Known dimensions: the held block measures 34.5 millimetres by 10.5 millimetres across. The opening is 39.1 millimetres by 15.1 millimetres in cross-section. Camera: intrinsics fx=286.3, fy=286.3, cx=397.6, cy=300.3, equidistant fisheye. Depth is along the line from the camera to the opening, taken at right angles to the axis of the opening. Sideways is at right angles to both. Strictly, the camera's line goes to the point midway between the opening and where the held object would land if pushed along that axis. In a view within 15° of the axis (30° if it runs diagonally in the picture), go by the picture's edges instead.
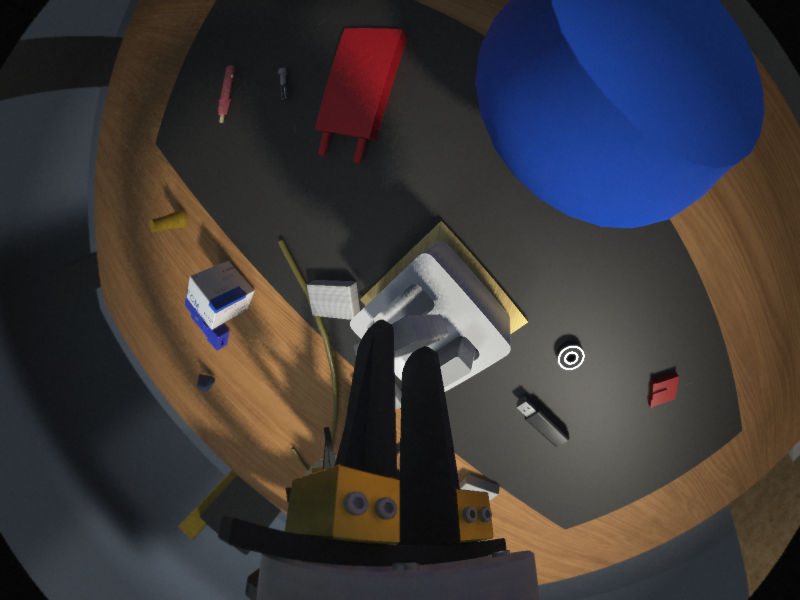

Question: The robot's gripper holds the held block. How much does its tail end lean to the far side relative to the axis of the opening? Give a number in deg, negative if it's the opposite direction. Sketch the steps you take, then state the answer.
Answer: Leading end at [416, 338]
10 mm back along its center line: [402, 340]
If it were straight, that would be at [409, 350]
The difference has a component of 1.8 px to the near side
At about 1.87 px/mm, that's 1.8 / 1.87 = 1.0 mm
Its tail end leans asin(1.0 / 10) = 6° that way, so its leading end points to the far side
So: -6
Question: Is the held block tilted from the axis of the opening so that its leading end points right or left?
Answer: Right
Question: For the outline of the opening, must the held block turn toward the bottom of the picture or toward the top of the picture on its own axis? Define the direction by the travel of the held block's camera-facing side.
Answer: Up
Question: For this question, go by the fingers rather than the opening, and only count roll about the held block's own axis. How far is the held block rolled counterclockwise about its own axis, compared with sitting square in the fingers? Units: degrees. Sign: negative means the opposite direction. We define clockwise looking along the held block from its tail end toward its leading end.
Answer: -7
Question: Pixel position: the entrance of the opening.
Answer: [398, 316]
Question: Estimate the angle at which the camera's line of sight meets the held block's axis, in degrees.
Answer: 37°
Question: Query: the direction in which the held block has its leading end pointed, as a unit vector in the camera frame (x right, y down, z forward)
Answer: [0.64, 0.02, 0.77]
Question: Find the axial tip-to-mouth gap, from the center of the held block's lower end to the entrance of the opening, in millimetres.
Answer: 8.3 mm
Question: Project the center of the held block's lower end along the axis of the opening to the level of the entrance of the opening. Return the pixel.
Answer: [421, 330]
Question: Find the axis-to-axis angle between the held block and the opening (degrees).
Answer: 29°
